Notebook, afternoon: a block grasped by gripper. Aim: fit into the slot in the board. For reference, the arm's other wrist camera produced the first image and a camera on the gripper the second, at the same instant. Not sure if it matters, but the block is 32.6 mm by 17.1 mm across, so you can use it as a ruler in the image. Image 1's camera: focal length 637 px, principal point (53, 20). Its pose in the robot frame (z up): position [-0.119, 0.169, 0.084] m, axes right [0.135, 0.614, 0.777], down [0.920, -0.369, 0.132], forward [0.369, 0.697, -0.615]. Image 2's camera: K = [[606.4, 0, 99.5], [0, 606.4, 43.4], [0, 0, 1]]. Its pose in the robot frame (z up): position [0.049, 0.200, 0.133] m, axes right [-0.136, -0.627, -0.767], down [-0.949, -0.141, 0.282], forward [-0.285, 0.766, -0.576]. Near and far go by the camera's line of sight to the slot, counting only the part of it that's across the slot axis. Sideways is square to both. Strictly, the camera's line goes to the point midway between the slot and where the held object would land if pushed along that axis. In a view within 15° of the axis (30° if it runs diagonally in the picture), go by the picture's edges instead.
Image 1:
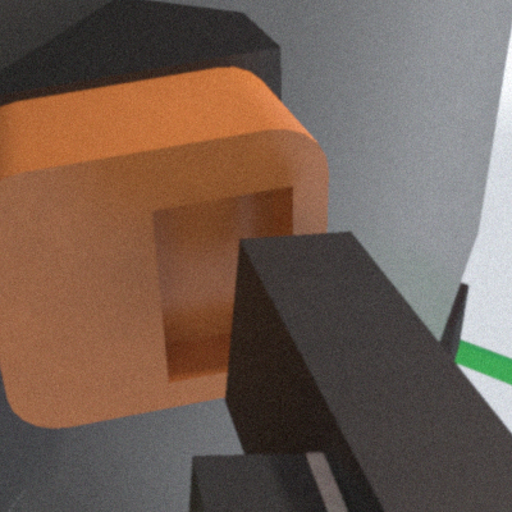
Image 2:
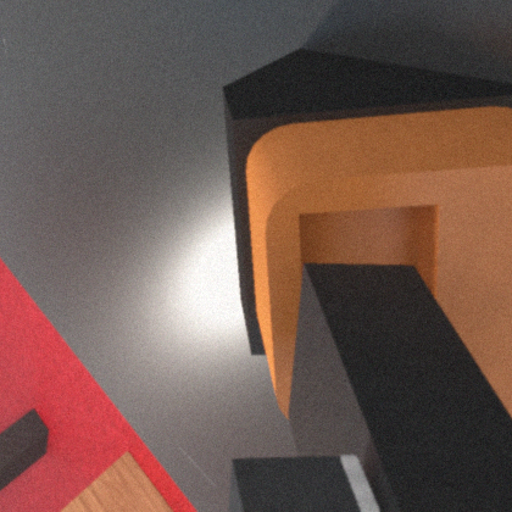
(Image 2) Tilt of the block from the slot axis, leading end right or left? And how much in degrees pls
0.5° left

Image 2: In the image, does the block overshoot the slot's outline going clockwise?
Yes.

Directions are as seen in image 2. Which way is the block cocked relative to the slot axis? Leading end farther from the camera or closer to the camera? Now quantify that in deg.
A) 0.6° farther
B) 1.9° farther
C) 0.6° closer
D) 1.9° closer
D

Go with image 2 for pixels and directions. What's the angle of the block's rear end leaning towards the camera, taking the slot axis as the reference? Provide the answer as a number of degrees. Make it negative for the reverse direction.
-1.9

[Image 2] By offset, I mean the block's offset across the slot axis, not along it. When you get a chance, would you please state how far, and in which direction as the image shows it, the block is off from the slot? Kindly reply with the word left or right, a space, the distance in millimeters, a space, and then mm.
left 6.2 mm

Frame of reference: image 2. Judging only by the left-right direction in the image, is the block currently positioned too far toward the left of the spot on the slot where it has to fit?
Yes
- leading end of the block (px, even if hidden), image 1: (282, 315)
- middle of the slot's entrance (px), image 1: (227, 290)
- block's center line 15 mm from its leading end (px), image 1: (327, 399)
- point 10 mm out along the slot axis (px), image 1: (249, 338)
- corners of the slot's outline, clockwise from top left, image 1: (152, 210), (293, 185), (292, 359), (168, 383)
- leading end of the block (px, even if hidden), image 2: (345, 339)
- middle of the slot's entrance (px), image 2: (368, 302)
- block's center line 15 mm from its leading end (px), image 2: (378, 420)
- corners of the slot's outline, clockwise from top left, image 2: (298, 214), (439, 204), (434, 384), (306, 389)
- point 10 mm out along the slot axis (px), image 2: (389, 345)
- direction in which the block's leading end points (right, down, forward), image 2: [0.06, -0.32, 0.94]
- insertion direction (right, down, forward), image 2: [0.08, -0.30, 0.95]
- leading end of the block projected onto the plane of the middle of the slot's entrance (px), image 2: (332, 307)
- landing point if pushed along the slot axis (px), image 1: (263, 280)

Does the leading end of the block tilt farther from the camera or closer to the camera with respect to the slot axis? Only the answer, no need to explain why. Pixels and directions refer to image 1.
farther

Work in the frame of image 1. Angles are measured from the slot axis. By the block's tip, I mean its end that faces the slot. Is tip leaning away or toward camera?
away
